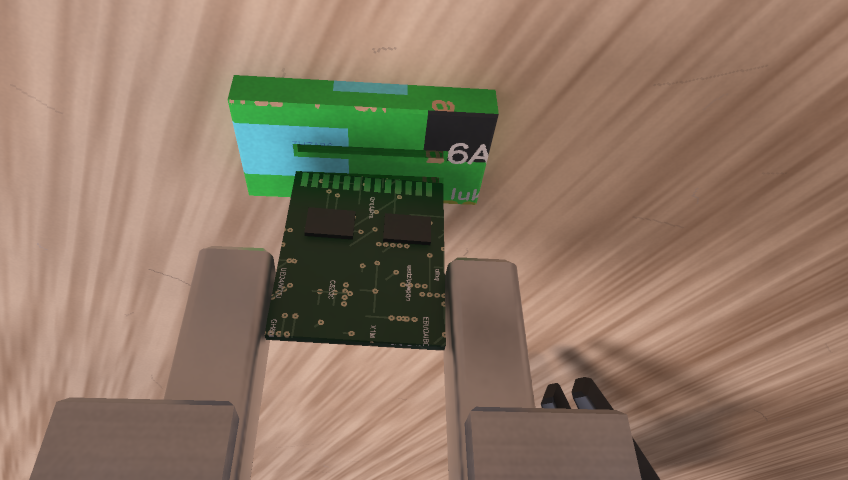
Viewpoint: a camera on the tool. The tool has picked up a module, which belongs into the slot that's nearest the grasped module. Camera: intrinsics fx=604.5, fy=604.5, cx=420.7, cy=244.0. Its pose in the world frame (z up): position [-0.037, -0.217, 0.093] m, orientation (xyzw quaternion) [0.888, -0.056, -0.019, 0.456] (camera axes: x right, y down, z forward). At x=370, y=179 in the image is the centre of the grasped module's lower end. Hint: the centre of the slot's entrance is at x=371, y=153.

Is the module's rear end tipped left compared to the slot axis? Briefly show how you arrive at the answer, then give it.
Leading end at x=370, y=179
30 mm back along its center line: x=358, y=309
If it were straight, that would be at x=364, y=313
The difference has a component of 5.8 px left
At about 6.01 px/mm, that's 5.8 / 6.01 = 1.0 mm
Its rear end leans asin(1.0 / 30) = 2° that way, so its leading end points right
Answer: yes
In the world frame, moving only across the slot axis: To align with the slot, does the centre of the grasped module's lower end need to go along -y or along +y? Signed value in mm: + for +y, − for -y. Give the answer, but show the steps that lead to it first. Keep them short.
Move right ≈ 0.0 mm, along [0.98, -0.21, 0.00]
Move to the far side ≈ -1.4 mm, along [-0.21, -0.98, 0.00]
y: 0.0 × -0.21 + -1.4 × -0.98 = 1.4 mm
Answer: 1.4
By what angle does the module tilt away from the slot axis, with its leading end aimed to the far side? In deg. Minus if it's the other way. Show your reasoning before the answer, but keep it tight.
Leading end at x=370, y=179
30 mm back along its center line: x=358, y=309
If it were straight, that would be at x=364, y=313
The difference has a component of 3.1 px to the near side
At about 2.96 px/mm, that's 3.1 / 2.96 = 1.0 mm
Its rear end leans asin(1.0 / 30) = 2° that way, so its leading end points to the far side
Answer: 2
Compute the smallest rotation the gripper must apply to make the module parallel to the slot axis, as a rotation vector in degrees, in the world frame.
[2, 1, 0]
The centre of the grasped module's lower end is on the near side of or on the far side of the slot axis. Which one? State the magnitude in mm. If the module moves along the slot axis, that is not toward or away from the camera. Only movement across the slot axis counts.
far side, 1.4 mm
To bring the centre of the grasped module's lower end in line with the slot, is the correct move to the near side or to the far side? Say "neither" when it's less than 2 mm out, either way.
neither
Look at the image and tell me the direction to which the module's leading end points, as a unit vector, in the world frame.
[0.02, -0.04, -1.00]
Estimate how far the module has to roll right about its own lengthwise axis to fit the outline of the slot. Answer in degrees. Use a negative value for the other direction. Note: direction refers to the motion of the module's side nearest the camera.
-1
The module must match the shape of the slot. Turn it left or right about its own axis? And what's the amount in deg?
left, 1 degree
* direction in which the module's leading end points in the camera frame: [0.01, -0.79, 0.61]
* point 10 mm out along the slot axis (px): x=369, y=191
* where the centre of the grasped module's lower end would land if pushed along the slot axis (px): x=371, y=158
